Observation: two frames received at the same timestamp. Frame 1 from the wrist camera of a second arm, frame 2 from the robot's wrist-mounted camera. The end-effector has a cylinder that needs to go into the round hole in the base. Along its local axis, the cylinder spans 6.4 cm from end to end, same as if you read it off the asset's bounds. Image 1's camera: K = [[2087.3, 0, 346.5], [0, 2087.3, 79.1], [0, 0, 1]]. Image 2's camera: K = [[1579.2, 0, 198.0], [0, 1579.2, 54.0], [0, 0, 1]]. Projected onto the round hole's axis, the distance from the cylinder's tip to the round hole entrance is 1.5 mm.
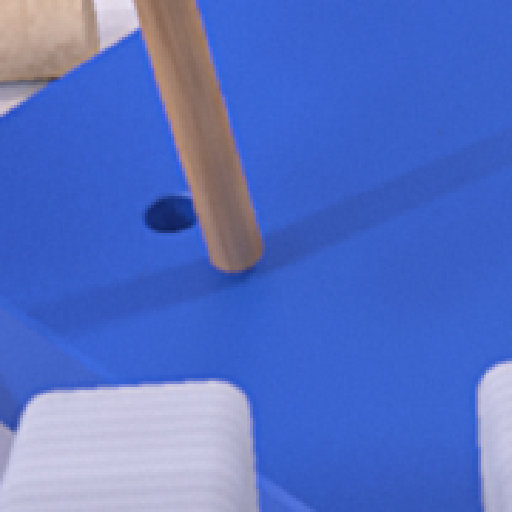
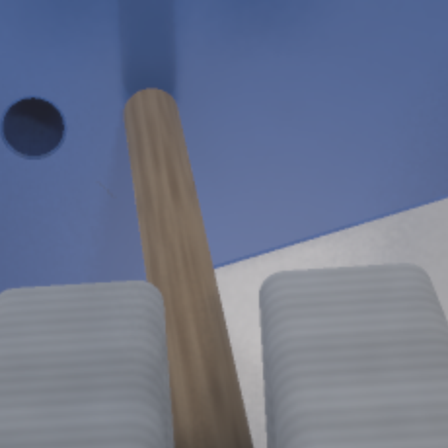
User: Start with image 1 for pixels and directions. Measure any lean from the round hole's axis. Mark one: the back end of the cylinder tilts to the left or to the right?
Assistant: left

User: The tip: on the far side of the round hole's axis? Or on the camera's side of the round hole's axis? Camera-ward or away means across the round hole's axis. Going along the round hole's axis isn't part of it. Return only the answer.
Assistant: camera's side

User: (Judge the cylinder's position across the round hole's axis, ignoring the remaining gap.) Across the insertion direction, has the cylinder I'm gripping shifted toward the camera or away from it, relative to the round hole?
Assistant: It has shifted toward the camera.

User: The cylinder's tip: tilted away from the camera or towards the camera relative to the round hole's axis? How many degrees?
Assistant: away, 6.6°

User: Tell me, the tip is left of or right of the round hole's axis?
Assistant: right
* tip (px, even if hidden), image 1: (237, 254)
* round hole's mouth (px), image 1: (172, 212)
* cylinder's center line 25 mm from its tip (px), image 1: (179, 54)
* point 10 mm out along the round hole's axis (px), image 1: (156, 128)
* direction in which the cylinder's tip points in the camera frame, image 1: [0.15, 0.71, 0.69]
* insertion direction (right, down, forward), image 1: [0.09, 0.80, 0.60]
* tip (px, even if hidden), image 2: (150, 111)
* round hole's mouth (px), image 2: (33, 128)
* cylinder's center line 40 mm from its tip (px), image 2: (196, 363)
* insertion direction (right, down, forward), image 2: [-0.02, -0.26, 0.96]
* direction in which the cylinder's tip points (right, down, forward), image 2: [-0.10, -0.37, 0.92]
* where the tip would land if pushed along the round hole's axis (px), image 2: (150, 106)
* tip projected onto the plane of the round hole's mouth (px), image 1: (239, 267)
